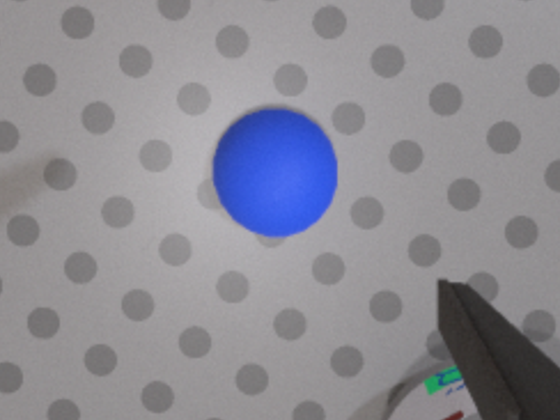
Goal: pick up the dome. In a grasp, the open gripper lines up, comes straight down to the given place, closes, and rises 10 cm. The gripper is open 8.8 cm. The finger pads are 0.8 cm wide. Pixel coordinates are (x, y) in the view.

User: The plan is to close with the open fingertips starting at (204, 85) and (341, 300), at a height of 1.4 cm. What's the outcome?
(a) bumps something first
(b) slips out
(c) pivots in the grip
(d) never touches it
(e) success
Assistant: b
